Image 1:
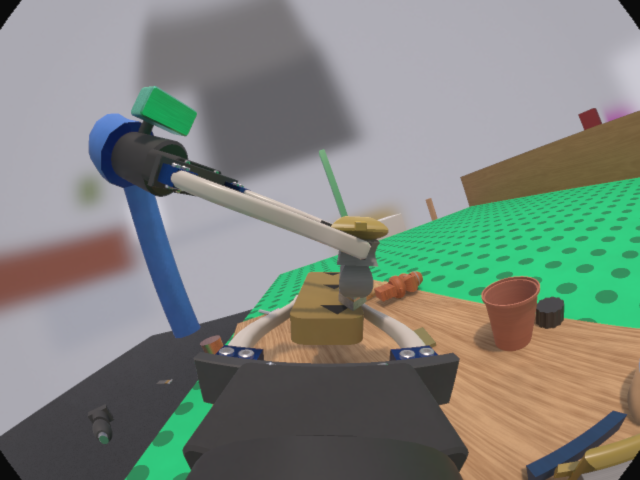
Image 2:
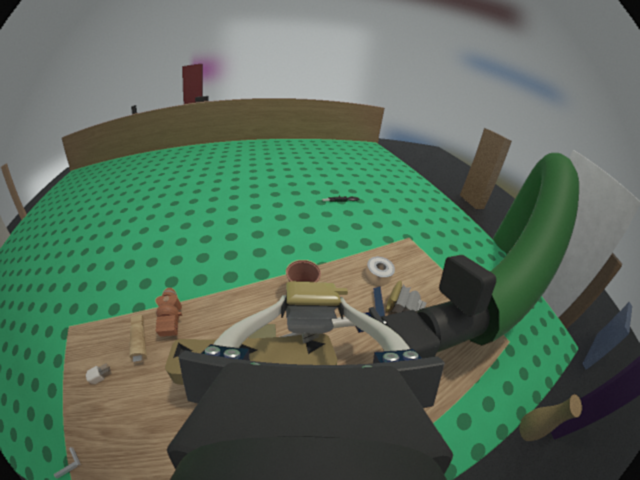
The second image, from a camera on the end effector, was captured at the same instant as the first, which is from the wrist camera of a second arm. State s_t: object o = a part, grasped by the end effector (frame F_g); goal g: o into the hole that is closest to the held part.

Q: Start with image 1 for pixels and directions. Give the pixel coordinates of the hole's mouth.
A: (336, 308)
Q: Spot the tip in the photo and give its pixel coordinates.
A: (352, 304)
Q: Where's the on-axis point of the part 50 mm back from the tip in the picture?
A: (357, 220)
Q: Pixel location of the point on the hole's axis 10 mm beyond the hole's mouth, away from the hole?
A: (336, 291)
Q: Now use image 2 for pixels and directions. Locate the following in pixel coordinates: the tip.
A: (307, 337)
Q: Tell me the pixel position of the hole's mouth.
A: (312, 345)
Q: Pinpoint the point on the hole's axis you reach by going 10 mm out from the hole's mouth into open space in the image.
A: (313, 337)
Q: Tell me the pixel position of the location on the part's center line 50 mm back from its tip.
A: (313, 289)
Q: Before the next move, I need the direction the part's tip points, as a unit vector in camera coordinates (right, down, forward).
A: [-0.11, 0.95, 0.31]
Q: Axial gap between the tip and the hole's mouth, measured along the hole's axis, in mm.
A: 0.9 mm
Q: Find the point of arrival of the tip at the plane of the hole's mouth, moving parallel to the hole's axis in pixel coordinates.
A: (307, 338)
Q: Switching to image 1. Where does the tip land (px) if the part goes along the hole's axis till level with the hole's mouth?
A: (352, 306)
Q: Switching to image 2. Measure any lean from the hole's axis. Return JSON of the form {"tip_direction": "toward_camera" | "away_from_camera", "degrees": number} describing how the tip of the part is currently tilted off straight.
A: {"tip_direction": "toward_camera", "degrees": 3}
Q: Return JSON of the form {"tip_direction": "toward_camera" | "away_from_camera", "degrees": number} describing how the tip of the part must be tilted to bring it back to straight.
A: {"tip_direction": "away_from_camera", "degrees": 3}
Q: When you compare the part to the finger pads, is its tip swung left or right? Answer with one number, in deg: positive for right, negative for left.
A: -4
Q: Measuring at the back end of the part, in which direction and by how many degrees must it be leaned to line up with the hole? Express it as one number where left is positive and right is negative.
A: +4°
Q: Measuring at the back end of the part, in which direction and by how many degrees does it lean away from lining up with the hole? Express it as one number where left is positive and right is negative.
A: -4°
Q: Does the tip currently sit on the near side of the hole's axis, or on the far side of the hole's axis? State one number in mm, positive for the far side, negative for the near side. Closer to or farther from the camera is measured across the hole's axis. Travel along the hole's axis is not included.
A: 8.9
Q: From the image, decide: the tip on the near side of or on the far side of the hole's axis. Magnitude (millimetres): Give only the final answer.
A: far side, 8.9 mm
